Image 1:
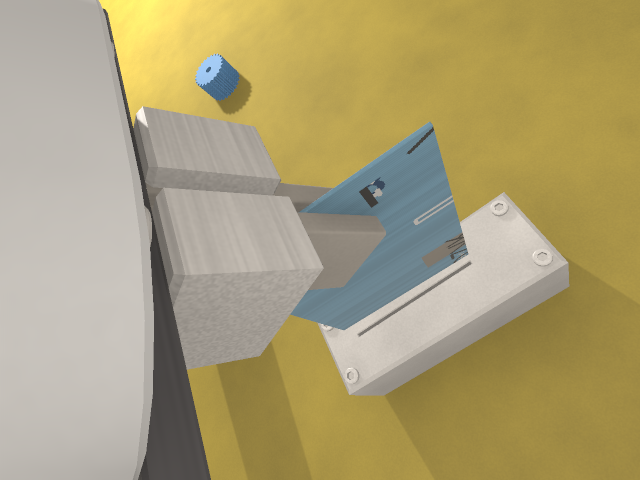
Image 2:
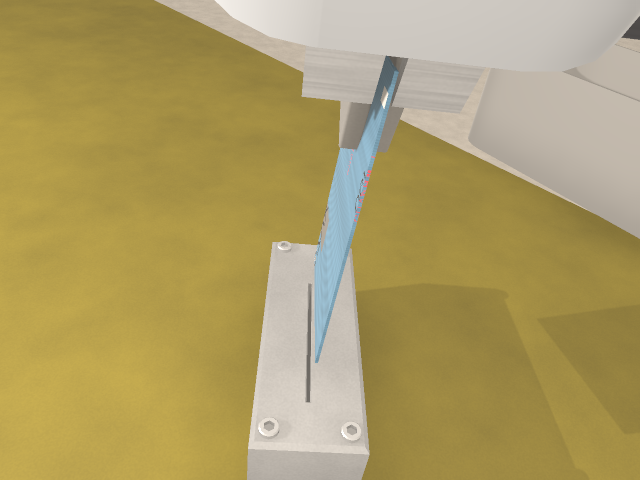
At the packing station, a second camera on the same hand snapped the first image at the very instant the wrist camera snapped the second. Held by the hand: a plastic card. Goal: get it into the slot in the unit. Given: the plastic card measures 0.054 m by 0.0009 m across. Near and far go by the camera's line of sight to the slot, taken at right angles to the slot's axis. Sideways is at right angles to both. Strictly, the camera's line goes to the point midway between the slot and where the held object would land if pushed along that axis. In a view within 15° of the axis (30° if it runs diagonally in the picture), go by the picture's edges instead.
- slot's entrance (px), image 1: (412, 300)
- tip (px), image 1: (403, 292)
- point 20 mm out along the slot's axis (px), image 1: (394, 289)
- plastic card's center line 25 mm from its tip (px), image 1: (387, 278)
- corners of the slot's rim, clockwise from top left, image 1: (359, 332), (467, 262), (469, 265), (361, 335)
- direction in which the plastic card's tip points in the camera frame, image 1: [0.39, 0.30, 0.87]
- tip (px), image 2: (315, 304)
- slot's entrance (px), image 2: (309, 335)
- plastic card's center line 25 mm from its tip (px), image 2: (330, 244)
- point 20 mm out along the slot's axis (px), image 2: (315, 295)
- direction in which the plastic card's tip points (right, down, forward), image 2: [-0.20, 0.83, 0.52]
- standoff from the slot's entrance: 14 mm
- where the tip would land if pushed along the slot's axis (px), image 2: (311, 332)
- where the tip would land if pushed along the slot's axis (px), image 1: (415, 300)

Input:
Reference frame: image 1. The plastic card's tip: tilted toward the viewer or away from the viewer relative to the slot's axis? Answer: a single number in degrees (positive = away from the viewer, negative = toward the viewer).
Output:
+7

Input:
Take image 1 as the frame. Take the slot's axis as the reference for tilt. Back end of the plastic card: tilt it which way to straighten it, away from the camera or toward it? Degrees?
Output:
Away from the camera, 7°

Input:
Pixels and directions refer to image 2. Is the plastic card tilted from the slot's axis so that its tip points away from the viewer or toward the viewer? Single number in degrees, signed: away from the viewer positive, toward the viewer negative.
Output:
-6

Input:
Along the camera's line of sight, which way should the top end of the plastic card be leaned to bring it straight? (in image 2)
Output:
Toward the camera
